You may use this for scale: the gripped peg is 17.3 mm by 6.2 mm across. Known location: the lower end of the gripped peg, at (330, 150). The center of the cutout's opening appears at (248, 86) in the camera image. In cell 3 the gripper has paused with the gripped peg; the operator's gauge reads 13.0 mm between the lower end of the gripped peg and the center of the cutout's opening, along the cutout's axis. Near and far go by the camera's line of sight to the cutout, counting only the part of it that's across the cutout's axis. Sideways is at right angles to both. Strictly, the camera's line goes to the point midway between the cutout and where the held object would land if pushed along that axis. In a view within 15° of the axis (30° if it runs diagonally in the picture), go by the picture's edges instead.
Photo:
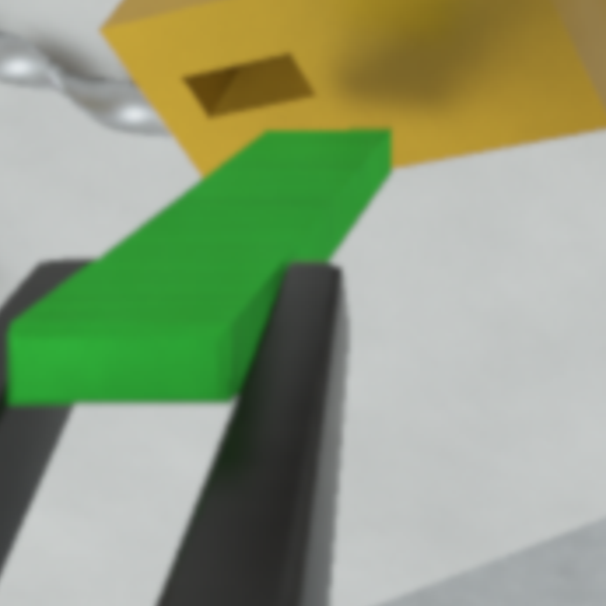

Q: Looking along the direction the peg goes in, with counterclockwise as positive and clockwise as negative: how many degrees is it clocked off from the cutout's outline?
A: -19°

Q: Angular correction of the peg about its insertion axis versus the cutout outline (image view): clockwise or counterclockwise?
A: counterclockwise

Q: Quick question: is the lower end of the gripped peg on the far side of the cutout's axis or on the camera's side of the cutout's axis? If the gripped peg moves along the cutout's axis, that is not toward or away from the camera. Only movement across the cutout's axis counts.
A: camera's side

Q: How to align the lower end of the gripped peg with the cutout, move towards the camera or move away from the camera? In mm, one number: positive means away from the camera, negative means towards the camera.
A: +10.4

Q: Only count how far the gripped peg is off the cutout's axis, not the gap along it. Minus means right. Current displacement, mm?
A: -14.7 mm

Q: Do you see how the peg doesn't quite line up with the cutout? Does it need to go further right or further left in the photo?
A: It needs to go further left.

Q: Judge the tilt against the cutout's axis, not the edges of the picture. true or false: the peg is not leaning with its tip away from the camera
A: false

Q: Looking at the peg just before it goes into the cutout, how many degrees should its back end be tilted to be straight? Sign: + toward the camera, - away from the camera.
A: -33°

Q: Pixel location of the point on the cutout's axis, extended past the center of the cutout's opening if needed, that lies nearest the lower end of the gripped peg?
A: (211, 148)

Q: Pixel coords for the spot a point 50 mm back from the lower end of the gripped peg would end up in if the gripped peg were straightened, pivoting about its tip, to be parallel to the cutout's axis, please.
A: (165, 495)

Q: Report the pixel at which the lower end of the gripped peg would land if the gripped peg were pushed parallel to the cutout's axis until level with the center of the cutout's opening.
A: (360, 86)
